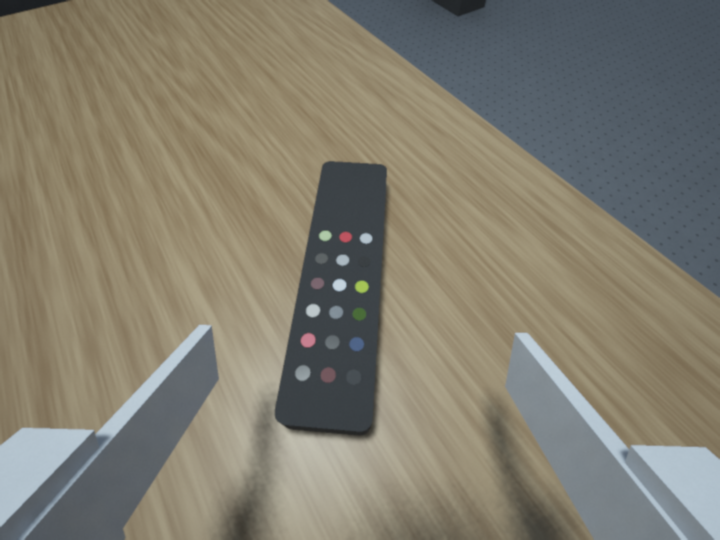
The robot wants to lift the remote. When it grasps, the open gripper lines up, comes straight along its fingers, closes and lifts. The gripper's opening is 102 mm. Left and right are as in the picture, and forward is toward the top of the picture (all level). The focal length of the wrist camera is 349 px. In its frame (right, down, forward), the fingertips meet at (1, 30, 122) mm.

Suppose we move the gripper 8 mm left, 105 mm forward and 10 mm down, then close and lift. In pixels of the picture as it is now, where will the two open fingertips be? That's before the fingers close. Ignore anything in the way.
(250, 162) and (443, 166)

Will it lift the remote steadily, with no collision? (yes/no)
no

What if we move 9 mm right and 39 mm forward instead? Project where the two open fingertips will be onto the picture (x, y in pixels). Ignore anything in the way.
(258, 257) and (509, 263)

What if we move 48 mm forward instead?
(240, 240) and (483, 245)
